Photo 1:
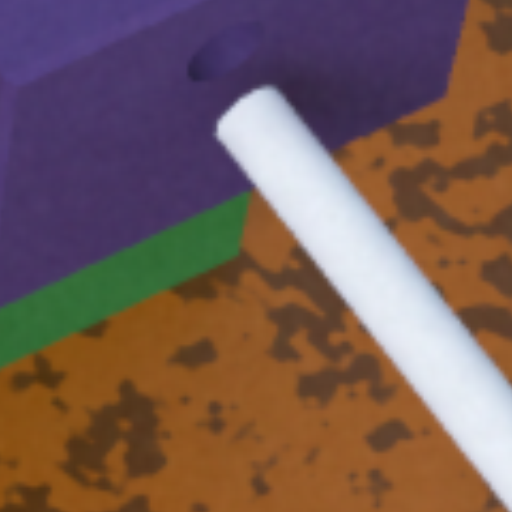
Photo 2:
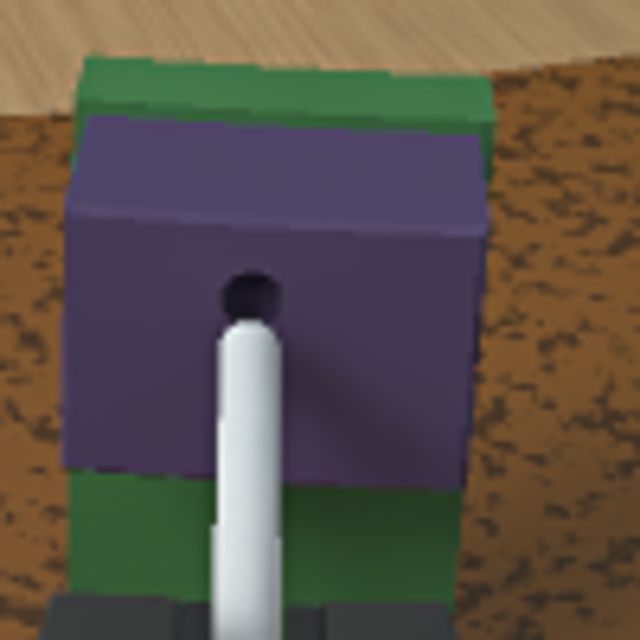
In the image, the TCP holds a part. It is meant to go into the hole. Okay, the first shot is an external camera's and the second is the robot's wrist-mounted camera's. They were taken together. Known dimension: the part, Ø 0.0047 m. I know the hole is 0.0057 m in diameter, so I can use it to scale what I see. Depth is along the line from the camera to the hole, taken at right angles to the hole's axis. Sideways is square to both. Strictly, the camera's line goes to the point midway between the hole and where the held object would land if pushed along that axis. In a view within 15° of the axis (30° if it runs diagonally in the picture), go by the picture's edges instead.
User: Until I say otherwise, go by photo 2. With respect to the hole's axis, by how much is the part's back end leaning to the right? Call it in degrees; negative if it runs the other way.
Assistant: 2

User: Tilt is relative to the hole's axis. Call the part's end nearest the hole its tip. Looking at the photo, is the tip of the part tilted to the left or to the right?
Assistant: To the left.

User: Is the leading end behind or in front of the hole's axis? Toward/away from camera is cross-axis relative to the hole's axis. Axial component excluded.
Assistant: Behind

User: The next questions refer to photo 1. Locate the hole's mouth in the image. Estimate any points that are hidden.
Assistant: [225, 51]

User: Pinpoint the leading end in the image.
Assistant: [248, 113]

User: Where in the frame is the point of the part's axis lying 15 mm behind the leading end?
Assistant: [383, 286]

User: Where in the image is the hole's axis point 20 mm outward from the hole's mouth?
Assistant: [395, 287]

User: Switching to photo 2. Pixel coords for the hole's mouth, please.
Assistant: [252, 300]

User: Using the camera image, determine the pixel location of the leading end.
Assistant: [249, 345]

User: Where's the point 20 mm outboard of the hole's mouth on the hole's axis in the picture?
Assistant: [241, 419]

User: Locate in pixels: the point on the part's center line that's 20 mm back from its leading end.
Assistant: [248, 469]

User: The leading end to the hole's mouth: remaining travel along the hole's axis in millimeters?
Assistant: 3.3 mm

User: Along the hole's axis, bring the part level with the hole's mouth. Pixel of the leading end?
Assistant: [251, 326]

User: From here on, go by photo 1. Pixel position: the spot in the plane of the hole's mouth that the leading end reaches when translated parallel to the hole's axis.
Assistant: [220, 75]

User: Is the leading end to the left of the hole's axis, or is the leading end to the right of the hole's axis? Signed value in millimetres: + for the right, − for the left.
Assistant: -1.1

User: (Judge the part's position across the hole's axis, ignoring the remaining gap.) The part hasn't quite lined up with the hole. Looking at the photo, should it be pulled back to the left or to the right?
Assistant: It should be pulled back to the right.
